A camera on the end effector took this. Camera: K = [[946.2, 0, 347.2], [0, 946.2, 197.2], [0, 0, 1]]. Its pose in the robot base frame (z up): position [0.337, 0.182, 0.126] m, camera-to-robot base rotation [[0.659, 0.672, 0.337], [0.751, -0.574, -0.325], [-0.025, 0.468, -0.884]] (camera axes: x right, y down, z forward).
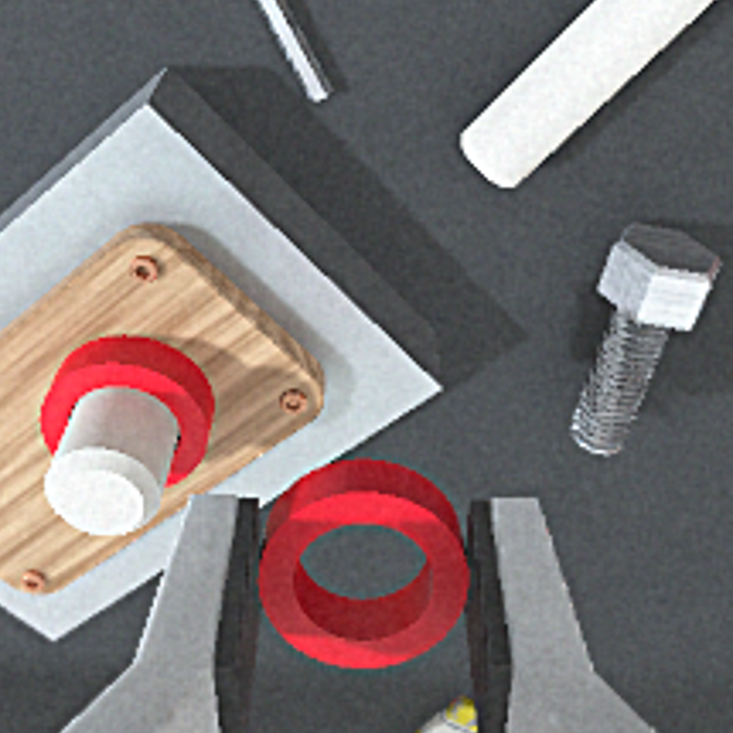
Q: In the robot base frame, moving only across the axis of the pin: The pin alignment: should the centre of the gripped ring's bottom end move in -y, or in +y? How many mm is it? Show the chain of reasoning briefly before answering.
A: Move right ≈ -36.0 mm, along [0.79, 0.62, 0.00]
Move away from the camera ≈ 9.2 mm, along [0.62, -0.79, 0.00]
y: -36.0 × 0.62 + 9.2 × -0.79 = -29.6 mm
Final answer: -y, 29.6 mm

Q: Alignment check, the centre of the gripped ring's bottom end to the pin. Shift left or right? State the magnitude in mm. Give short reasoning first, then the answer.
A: Leading end at (362, 544), pin at (99, 503)
Gap along the axis ≈ 8.5 mm
Pushed straight on, it lands at (363, 495)
Its miss has a component of 258.8 px right
Scale that way ≈ 7.19 px/mm
Offset = 258.8 / 7.19 = 36.0 mm
Final answer: left, 36.0 mm

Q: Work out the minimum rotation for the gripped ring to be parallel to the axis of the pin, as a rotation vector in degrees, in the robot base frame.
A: [8, 7, 0]

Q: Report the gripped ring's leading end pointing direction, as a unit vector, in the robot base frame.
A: [0.13, -0.13, -0.98]

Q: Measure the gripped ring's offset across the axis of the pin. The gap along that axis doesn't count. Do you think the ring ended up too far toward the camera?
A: Yes

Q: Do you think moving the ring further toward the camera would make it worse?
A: Yes

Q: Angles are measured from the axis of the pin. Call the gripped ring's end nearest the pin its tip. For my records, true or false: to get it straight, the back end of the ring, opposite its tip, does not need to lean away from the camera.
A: False

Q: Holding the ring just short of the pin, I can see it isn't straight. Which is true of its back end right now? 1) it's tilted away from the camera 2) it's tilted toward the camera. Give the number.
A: 2

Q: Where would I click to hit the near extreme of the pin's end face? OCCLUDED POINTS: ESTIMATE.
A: (102, 470)

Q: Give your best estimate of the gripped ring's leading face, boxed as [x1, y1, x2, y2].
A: [263, 457, 462, 625]

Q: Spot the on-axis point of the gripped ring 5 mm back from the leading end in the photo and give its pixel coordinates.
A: (363, 570)

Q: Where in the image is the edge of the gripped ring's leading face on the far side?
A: (344, 624)

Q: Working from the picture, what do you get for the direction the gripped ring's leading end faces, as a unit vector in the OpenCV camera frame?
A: [0.01, -0.30, 0.95]

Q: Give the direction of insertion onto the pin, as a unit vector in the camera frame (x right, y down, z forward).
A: [0.03, -0.47, 0.88]
